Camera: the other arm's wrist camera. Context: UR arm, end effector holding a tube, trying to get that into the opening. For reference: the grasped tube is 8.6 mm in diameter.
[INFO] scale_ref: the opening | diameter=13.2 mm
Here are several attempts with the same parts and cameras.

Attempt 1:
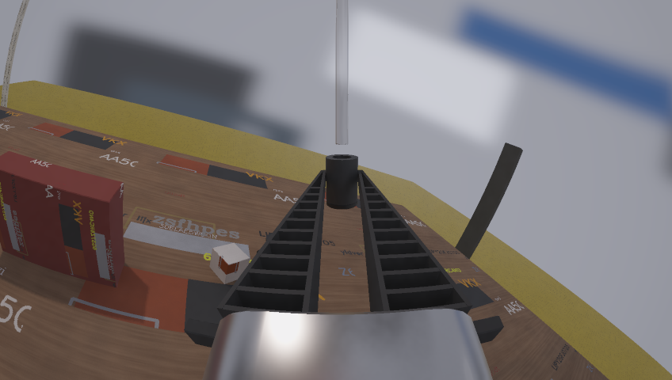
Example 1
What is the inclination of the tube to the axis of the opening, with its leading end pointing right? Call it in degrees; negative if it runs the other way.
0
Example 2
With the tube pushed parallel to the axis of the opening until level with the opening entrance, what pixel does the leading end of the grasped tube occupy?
(341, 157)

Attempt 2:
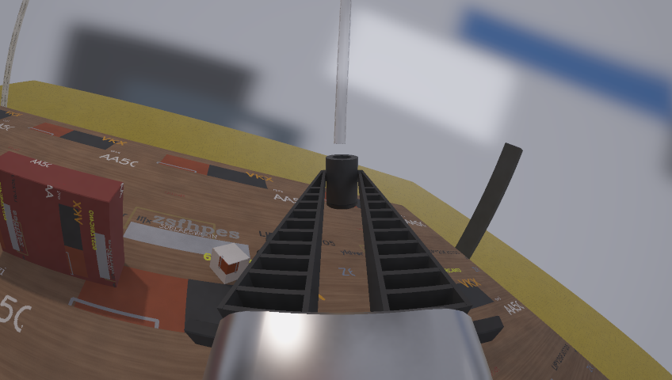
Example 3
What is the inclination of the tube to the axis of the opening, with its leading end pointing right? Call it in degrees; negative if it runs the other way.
-2
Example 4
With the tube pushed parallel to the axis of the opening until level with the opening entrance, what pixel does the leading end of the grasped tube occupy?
(339, 153)

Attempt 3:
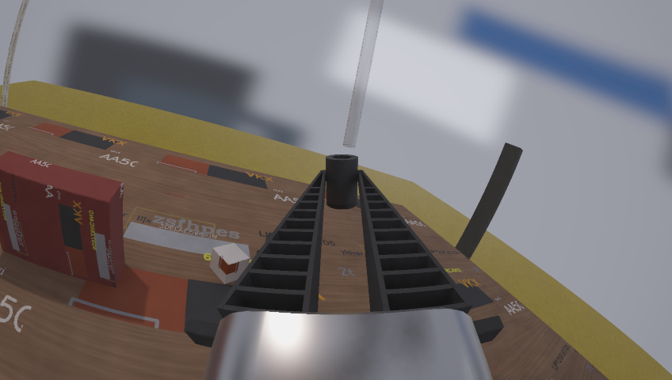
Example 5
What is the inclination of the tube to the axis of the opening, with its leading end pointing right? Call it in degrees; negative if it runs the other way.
-10
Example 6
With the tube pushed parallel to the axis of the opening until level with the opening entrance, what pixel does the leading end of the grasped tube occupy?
(348, 156)

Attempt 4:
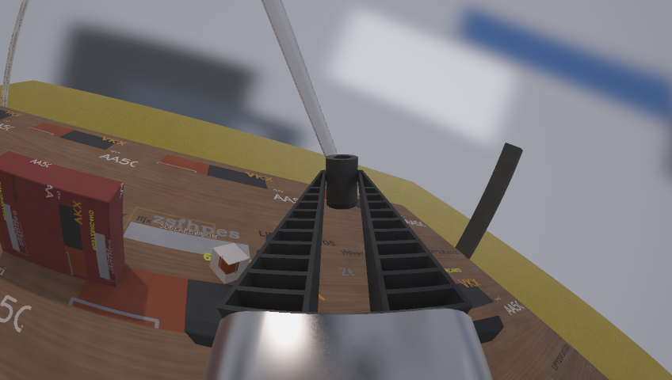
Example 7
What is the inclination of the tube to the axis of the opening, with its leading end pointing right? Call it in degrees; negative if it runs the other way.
15
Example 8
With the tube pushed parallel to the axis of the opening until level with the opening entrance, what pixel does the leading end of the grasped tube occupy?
(331, 160)

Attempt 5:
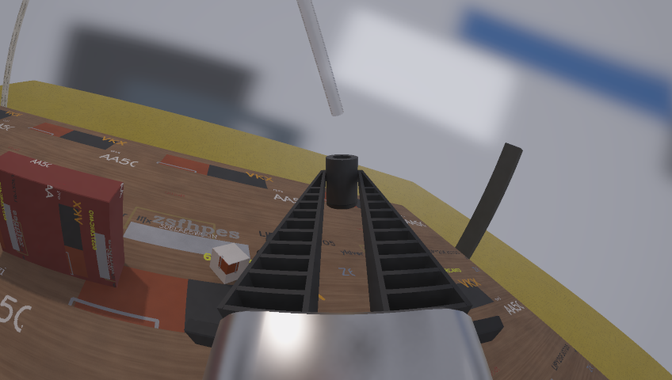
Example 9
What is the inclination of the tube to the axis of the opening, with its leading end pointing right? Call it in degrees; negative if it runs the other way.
15
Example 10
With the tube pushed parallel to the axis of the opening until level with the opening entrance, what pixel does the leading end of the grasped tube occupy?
(337, 157)

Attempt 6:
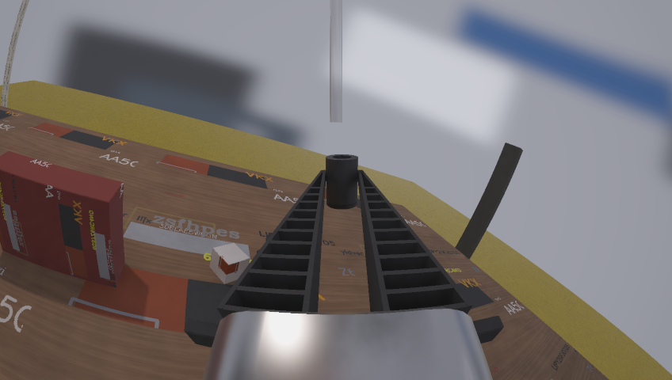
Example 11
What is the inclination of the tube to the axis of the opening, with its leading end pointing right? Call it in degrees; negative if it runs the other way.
0
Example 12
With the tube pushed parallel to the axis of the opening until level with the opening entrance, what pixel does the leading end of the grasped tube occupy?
(336, 156)

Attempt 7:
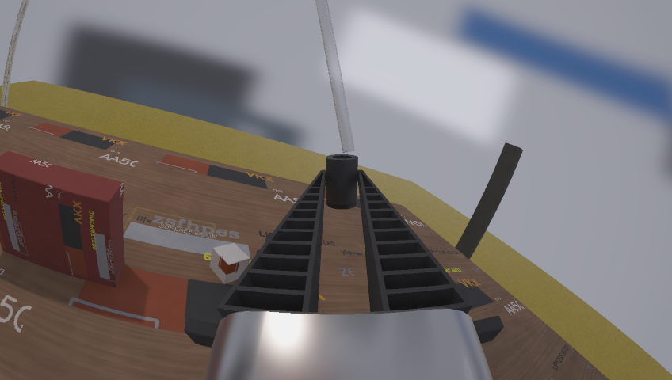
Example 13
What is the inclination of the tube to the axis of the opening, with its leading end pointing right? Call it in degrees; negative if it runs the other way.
10
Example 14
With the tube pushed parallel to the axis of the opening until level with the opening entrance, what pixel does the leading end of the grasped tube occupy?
(348, 156)

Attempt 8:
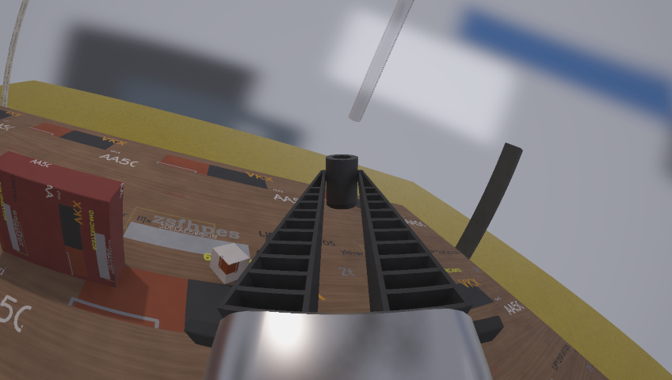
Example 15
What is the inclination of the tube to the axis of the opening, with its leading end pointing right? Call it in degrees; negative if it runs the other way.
-21
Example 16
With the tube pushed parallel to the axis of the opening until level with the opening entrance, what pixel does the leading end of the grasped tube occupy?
(354, 158)
